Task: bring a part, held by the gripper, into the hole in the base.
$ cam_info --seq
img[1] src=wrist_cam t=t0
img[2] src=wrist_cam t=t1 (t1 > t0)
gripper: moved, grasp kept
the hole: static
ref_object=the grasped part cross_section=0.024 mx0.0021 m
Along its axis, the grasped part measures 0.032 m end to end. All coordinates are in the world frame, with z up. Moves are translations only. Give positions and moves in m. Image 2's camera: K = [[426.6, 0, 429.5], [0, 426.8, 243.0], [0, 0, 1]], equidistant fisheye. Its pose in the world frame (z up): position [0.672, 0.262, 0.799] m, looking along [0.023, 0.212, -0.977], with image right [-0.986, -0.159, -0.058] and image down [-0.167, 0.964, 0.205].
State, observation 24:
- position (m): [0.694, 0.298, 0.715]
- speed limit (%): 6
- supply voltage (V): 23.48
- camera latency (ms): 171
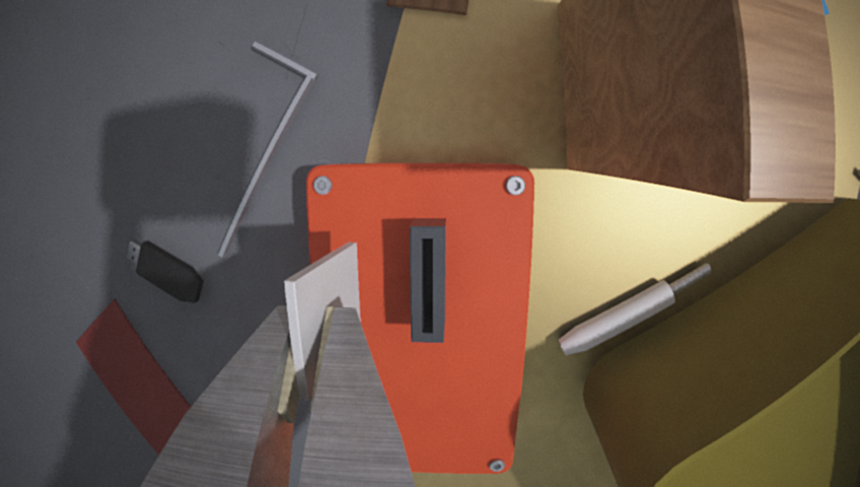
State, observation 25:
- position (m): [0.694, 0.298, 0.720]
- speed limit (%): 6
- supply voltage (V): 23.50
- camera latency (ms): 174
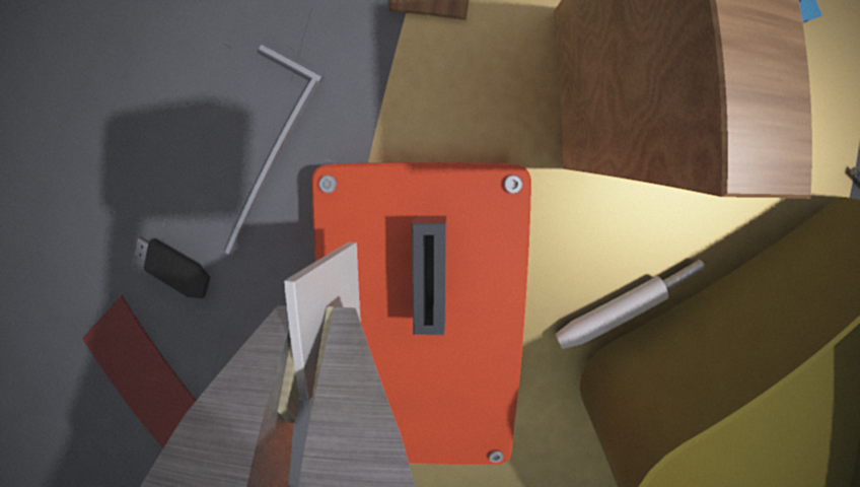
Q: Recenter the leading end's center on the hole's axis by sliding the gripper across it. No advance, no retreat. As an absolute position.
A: [0.677, 0.295, 0.720]
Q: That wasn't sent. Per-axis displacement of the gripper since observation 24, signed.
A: [0.000, 0.000, 0.005]
